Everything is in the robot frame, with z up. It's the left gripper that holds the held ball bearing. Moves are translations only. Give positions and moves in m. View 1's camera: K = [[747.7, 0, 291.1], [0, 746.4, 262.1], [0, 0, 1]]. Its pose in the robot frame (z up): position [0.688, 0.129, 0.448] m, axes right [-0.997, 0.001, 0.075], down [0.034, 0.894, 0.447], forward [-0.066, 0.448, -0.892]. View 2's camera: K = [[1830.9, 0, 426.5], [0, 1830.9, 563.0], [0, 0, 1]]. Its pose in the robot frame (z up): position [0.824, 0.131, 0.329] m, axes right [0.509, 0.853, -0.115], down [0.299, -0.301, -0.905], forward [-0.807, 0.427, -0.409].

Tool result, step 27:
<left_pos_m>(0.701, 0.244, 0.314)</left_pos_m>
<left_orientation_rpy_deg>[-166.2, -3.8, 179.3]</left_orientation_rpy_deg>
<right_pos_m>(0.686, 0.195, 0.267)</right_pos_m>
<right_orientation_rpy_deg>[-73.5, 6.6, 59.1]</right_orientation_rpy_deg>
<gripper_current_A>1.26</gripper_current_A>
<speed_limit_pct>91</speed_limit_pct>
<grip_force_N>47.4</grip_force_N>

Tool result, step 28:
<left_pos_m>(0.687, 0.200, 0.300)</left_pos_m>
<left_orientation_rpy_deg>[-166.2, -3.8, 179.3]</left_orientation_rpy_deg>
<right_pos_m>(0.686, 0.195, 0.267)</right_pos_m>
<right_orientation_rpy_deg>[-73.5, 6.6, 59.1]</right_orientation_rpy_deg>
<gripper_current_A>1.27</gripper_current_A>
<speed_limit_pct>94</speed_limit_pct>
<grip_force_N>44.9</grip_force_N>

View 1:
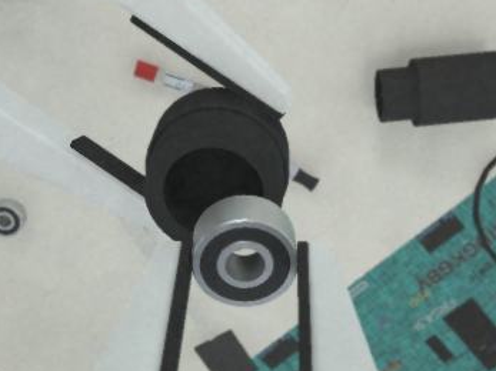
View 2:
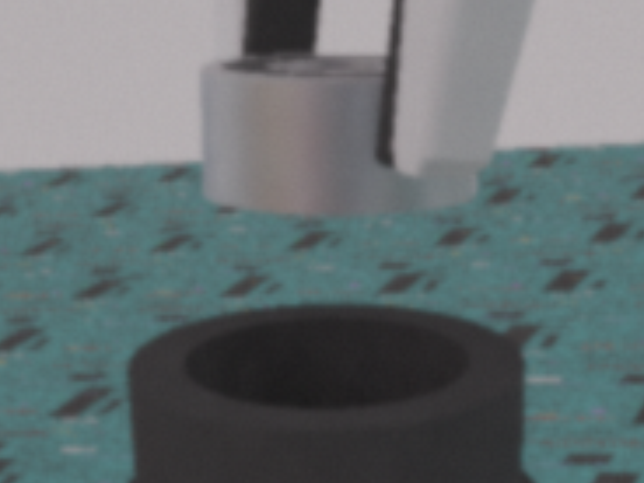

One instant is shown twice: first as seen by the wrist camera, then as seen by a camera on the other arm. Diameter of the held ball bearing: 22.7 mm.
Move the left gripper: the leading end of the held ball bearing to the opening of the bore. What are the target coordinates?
(0.694, 0.193, 0.288)
